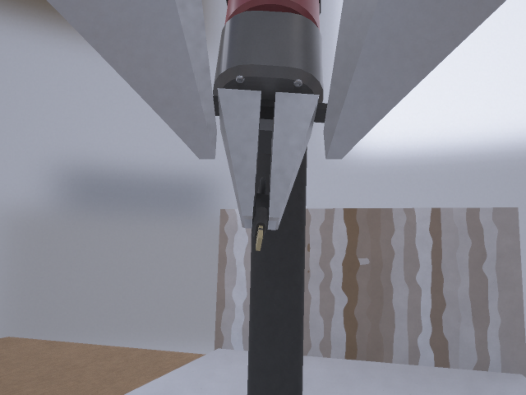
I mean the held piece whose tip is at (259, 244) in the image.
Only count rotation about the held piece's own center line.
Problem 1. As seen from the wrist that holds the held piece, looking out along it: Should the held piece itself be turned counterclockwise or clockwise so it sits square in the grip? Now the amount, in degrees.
Clockwise, 6.6 deg
